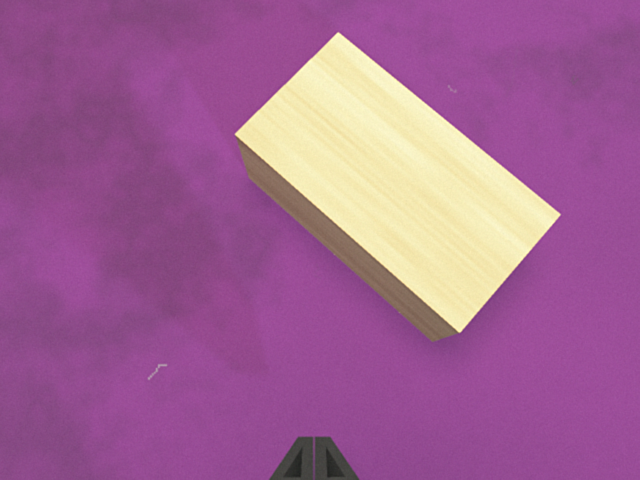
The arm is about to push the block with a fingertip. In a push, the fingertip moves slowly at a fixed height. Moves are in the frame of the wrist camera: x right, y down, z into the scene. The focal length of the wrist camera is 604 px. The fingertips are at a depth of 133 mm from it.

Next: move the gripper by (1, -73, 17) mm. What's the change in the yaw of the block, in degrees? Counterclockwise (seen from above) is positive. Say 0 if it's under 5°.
-31

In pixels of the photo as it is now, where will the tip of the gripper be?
(319, 142)

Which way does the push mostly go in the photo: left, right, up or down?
up

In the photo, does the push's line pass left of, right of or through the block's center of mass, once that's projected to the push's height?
Left of it
